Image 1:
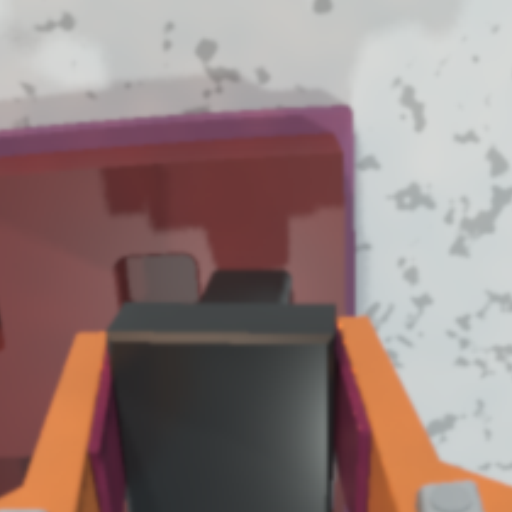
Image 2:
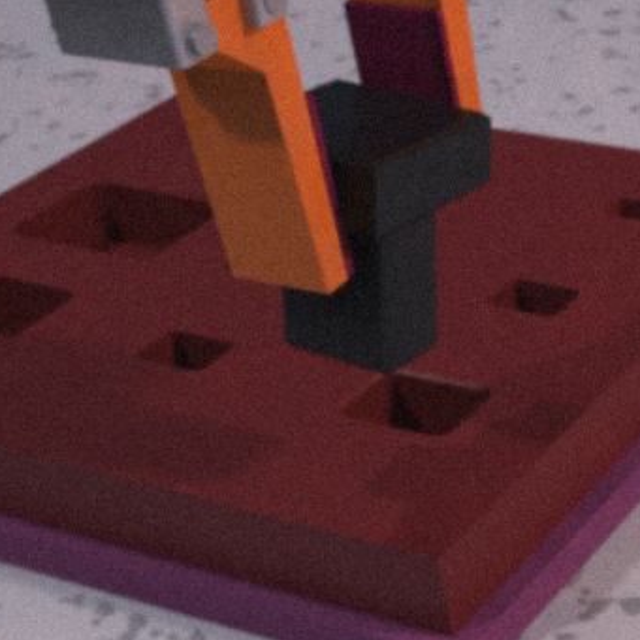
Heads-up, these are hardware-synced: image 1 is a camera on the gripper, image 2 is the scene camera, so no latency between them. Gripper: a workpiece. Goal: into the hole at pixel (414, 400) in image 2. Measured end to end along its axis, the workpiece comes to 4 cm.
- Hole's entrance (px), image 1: x=160, y=308
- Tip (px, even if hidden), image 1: x=253, y=324
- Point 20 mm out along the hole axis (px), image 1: x=153, y=354
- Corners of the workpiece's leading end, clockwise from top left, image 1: x=214, y=271, x=288, y=272, x=290, y=375, x=220, y=374
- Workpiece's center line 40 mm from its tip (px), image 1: x=222, y=436
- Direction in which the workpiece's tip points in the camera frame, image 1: [0.12, -0.36, 0.93]
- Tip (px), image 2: x=361, y=346
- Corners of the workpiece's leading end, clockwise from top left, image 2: x=286, y=345, x=336, y=318, x=434, y=346, x=387, y=375
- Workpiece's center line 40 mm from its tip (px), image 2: x=354, y=119
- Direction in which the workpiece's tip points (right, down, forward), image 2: [-0.07, 0.90, 0.43]
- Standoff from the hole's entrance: 23.8 mm
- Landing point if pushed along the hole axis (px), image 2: x=384, y=463
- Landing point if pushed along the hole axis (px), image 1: x=249, y=273
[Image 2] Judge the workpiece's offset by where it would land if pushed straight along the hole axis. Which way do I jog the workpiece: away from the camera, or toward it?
away
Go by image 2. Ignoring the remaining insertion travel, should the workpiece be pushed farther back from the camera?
Yes.
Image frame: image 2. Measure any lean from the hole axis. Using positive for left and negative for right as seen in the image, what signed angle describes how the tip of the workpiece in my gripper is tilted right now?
8°
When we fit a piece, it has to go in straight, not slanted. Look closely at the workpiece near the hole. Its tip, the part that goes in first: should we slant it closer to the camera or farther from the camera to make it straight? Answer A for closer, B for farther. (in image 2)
B
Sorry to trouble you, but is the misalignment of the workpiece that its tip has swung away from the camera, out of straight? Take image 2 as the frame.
No
